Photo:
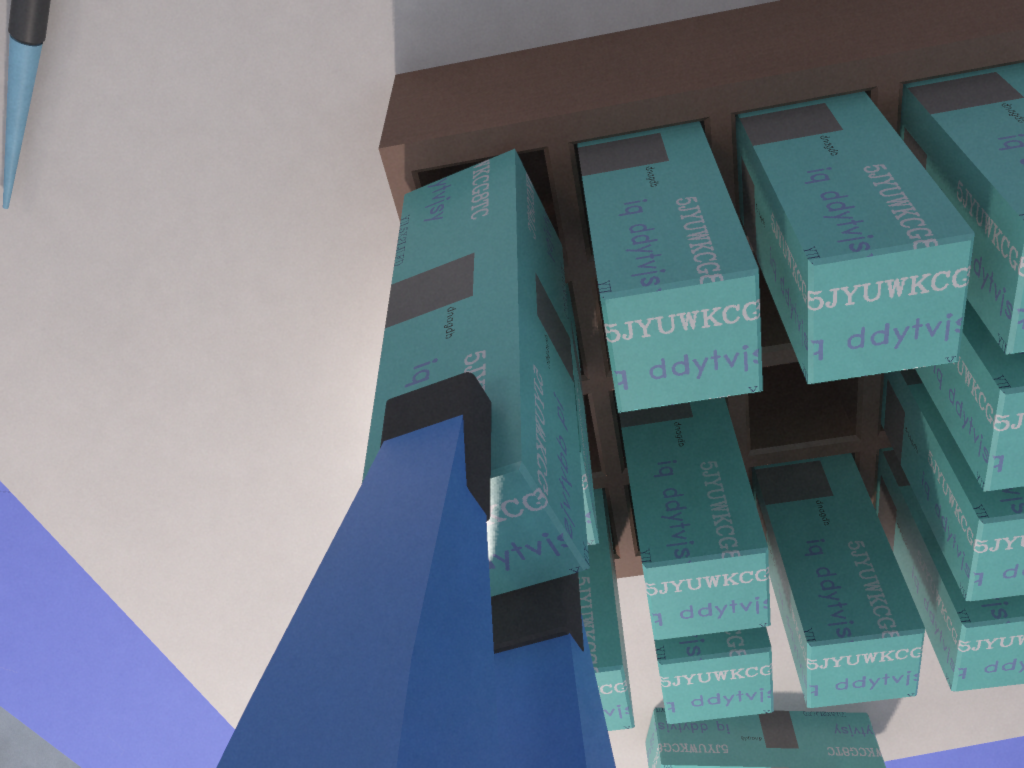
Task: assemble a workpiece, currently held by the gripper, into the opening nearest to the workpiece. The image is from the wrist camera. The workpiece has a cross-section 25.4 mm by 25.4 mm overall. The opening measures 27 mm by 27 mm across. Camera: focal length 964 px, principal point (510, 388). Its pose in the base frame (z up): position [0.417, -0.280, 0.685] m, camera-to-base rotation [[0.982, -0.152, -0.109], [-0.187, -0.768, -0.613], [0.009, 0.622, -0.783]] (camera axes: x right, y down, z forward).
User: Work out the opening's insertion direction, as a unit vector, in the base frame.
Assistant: [0.00, 0.00, -1.00]

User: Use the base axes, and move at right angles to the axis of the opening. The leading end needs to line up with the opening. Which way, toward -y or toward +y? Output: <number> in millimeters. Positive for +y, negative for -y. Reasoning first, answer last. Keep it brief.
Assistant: Move to the right ≈ 1.7 mm, along [0.98, -0.22, 0.00]
Move away from the viewer ≈ 0.8 mm, along [-0.22, -0.98, 0.00]
y: 1.7 × -0.22 + 0.8 × -0.98 = -1.2 mm
Answer: -1.2

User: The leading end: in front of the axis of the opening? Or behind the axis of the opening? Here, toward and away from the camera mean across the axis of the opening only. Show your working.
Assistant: Leading end at (484, 218), opening at (492, 219)
Gap along the axis ≈ 1.0 mm
Pushed straight in, it lands at (485, 216)
Its miss has a component of 3.4 px toward the viewer
Scale that way ≈ 4.13 px/mm
Offset = 3.4 / 4.13 = 0.8 mm
Answer: in front

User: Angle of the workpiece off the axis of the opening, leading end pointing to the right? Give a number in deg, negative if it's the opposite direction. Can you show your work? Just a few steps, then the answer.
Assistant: Leading end at (484, 218)
50 mm back along its center line: (481, 368)
If it were straight, that would be at (481, 357)
The difference has a component of 0.2 px to the left
At about 5.7 px/mm, that's 0.2 / 5.7 = 0.0 mm
Its tail end leans asin(0.0 / 50) = 0° that way
Answer: 0

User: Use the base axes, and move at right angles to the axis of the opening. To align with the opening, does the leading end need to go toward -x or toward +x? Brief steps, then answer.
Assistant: Move to the right ≈ 1.7 mm, along [0.98, -0.22, 0.00]
Move away from the viewer ≈ 0.8 mm, along [-0.22, -0.98, 0.00]
x: 1.7 × 0.98 + 0.8 × -0.22 = 1.5 mm
Answer: +x

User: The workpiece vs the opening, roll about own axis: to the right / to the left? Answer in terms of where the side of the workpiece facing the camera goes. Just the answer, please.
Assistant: left

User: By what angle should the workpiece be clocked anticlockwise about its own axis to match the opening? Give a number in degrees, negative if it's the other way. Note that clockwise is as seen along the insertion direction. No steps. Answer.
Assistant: -13

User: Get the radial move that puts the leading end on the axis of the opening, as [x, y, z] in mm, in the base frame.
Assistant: [1.5, -1.2, 0.0]

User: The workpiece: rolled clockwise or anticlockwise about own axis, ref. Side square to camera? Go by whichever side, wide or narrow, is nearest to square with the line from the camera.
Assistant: anticlockwise

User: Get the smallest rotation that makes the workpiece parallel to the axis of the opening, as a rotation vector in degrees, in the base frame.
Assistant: [-3, 1, 0]

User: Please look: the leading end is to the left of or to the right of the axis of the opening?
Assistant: left

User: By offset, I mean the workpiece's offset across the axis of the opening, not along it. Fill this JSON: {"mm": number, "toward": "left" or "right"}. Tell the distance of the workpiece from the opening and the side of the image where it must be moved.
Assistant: {"mm": 1.7, "toward": "right"}

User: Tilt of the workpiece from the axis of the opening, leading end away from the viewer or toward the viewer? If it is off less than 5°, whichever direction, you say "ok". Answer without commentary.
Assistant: ok

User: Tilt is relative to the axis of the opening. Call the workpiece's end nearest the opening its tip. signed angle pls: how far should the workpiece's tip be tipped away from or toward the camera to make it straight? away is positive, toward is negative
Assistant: +3°
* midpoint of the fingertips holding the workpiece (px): (487, 473)
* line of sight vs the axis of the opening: 29°
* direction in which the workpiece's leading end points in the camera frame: [-0.01, -0.66, 0.75]
